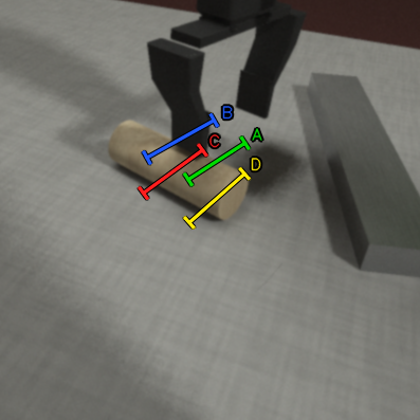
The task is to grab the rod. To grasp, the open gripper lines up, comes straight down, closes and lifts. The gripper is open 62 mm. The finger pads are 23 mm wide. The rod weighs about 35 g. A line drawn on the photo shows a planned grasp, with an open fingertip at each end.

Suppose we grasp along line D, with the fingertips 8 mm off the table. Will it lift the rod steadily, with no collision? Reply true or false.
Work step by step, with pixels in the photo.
Open fingertips: (189, 222) and (244, 173)
Way in: clear.
The fingers overlap it by 21 mm from their tips.
Width at the pads: 29 mm
Once gripped, the pads press on it head-on.
Weight: about 35 g
Center of mass: (174, 166), 36 mm horizontally from the middle of where it's gripped
The pads can hold that.
Answer: true
